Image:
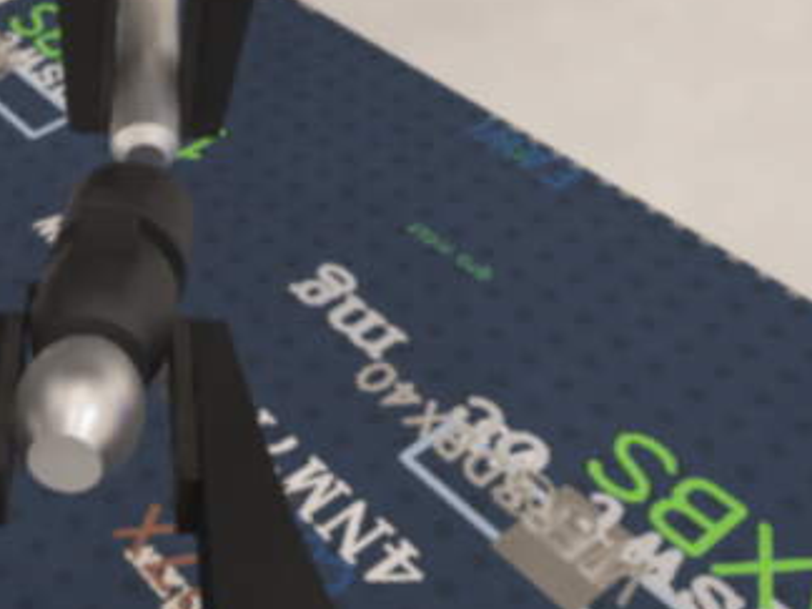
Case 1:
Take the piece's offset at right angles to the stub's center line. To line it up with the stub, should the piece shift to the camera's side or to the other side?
the camera's side

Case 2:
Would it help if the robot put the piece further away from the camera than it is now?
No

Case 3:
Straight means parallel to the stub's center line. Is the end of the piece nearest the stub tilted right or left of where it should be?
right

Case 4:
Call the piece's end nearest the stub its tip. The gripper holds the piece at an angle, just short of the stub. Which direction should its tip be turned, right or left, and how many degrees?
Left, 7 degrees

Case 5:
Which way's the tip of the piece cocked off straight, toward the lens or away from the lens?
Away

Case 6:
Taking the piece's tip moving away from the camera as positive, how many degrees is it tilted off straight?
18°

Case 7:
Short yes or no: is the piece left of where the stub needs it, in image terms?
Yes

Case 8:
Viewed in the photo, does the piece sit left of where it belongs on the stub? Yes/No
Yes
